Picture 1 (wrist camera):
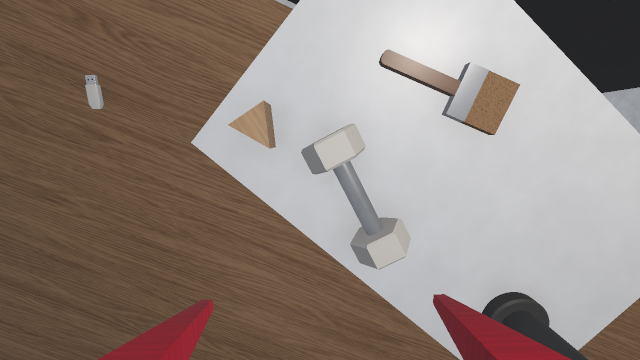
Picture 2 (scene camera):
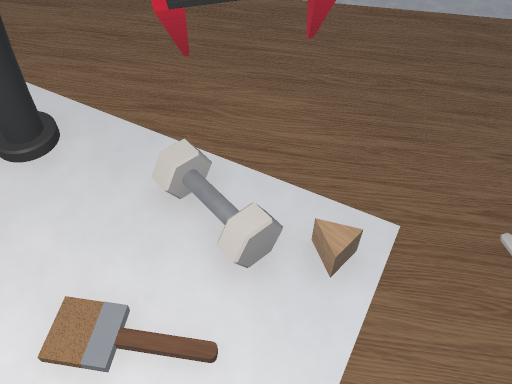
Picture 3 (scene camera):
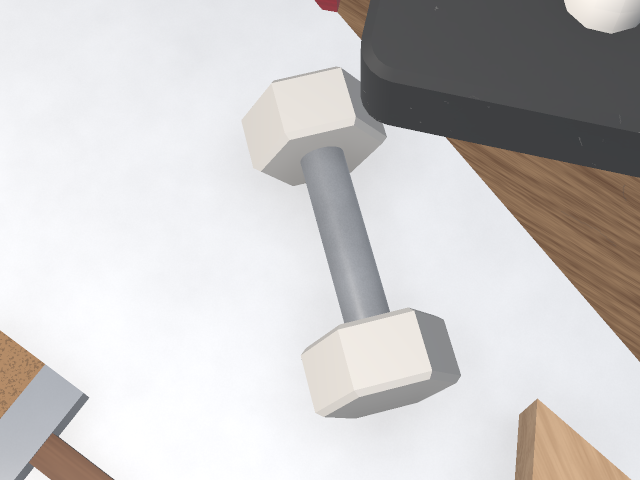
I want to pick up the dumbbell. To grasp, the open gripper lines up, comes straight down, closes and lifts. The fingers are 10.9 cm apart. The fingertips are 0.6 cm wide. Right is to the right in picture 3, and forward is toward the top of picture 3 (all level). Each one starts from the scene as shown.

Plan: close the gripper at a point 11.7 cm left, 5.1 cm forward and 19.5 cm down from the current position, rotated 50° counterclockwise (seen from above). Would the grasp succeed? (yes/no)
no

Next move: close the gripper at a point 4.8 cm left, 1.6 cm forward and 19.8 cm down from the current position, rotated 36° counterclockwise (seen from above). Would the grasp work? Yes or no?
No

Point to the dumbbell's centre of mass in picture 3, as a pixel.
(345, 241)
